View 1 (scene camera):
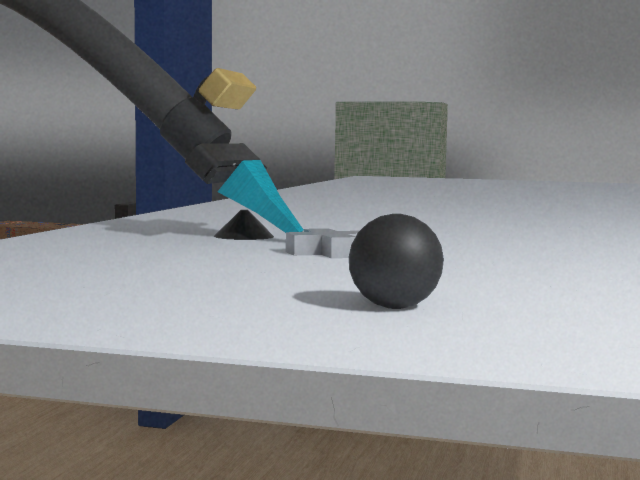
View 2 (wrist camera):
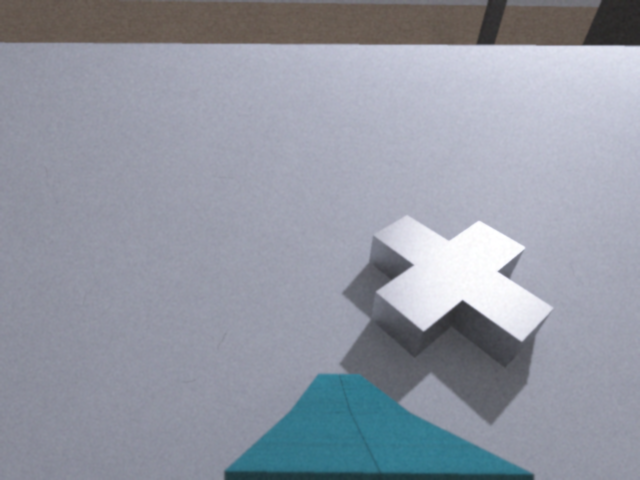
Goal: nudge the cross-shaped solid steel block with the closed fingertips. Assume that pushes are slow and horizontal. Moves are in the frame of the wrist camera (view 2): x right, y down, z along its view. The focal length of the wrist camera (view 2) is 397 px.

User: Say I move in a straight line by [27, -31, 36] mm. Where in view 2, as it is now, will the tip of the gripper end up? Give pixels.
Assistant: [395, 285]

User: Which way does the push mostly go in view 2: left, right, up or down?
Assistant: up

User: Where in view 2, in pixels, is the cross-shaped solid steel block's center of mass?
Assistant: [450, 282]

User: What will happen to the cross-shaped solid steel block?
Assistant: It slides, and turns clockwise by about 15° (seen from above).

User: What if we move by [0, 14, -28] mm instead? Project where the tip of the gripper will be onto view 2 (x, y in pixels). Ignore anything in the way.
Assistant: [342, 470]

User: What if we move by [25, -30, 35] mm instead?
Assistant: [392, 288]

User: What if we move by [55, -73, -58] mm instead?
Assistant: [613, 138]
